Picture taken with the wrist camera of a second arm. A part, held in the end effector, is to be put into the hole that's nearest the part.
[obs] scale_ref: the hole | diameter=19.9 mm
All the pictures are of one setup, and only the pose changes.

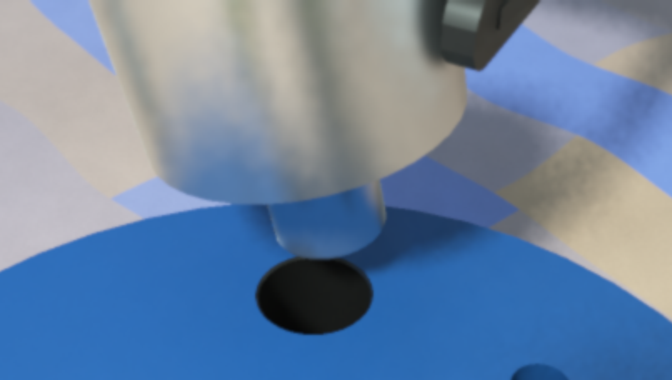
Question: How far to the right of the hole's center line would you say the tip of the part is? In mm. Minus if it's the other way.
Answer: 3.4

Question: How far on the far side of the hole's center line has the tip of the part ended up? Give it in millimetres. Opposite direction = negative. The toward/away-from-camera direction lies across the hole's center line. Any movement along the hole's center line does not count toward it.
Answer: 4.5

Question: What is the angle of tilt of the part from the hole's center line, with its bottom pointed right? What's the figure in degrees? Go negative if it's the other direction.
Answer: 10

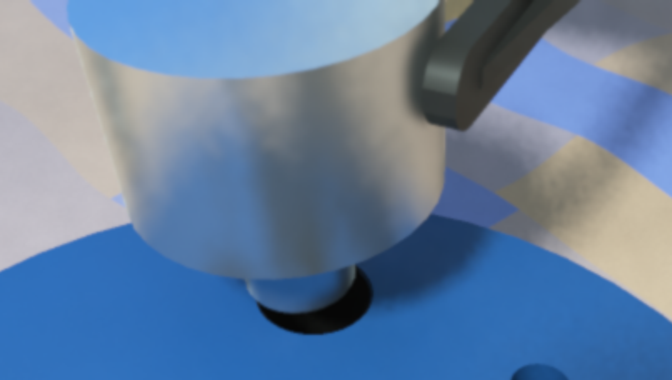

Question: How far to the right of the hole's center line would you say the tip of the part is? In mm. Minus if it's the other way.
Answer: -2.2

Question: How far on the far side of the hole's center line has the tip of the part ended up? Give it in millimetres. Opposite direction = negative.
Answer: 1.3

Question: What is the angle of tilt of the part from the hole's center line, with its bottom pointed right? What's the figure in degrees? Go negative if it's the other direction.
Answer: 4

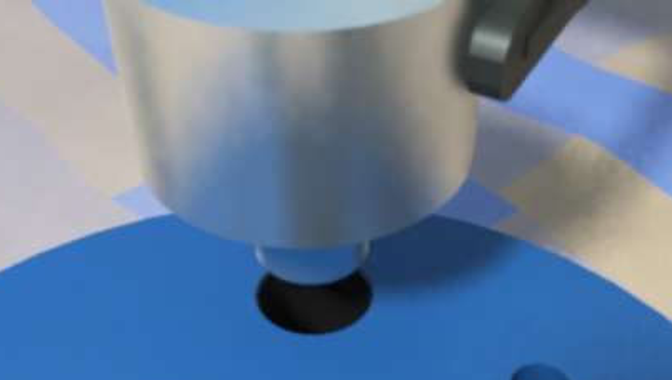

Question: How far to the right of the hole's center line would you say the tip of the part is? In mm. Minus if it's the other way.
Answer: 0.0

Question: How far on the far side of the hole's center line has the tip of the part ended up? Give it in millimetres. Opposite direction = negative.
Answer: 0.0

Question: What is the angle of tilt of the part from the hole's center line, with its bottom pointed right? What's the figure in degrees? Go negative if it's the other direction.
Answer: 0

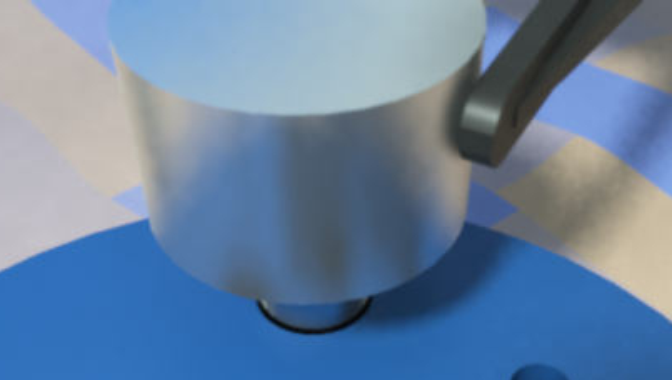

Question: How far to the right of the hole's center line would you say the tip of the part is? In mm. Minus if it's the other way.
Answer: 0.0

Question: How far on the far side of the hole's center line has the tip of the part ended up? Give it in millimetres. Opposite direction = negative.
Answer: -0.1

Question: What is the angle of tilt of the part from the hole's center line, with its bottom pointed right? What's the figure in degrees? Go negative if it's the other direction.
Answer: 0
